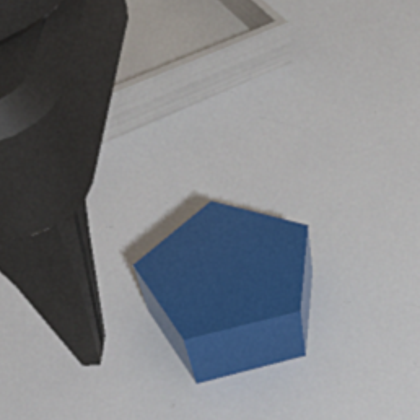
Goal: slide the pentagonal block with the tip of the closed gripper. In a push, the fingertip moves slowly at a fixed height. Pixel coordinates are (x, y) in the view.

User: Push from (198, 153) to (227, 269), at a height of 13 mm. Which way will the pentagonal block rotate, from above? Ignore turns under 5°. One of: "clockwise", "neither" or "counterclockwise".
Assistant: neither
